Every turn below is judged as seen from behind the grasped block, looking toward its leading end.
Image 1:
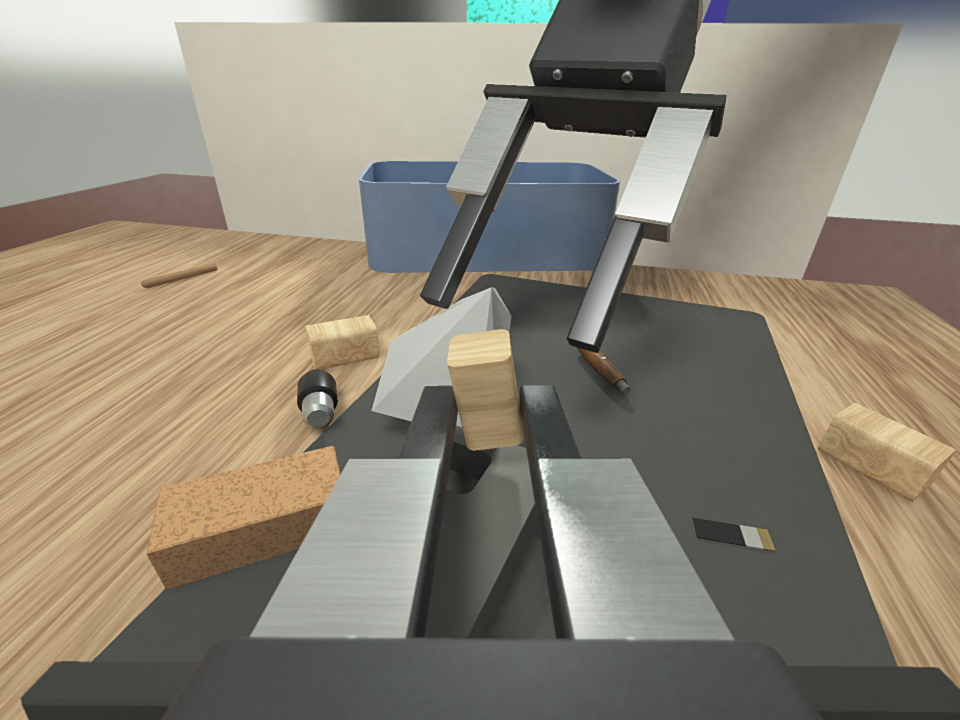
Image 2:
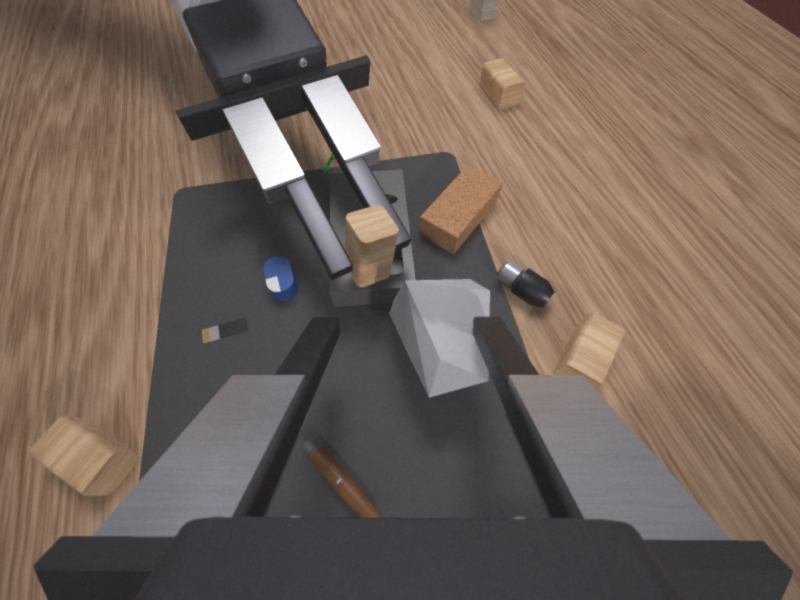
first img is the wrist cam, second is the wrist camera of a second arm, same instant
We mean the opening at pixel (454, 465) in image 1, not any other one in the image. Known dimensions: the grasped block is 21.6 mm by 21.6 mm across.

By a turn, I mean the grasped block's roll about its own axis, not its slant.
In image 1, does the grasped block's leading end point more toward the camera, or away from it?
away
